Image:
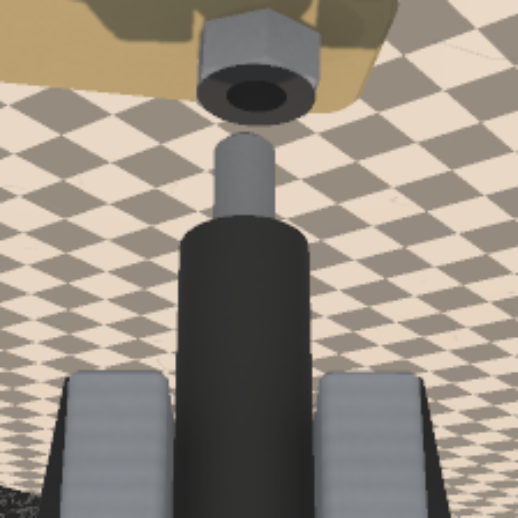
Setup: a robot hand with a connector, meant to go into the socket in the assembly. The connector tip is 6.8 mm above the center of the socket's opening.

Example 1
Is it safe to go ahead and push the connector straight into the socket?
Not yet. Swing the connector's rear end 7° further from the camera, pivoting on its leading end. Move the connector 0.9 mm to the right and 3.0 mm further from the camera. Then slide it straight in.
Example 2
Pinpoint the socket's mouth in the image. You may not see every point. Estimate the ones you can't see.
(256, 96)
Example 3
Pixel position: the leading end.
(244, 144)
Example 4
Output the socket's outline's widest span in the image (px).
61
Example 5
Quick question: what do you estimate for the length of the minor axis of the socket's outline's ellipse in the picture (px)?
31
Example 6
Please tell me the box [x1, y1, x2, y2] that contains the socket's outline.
[226, 80, 286, 111]
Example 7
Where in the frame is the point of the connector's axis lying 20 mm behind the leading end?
(244, 342)
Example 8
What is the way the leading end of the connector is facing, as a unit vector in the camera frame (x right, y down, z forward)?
[0.01, -0.91, 0.42]
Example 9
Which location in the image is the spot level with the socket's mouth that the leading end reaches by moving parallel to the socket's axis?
(247, 79)
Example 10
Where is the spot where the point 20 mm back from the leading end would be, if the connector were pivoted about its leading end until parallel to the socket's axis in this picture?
(235, 352)
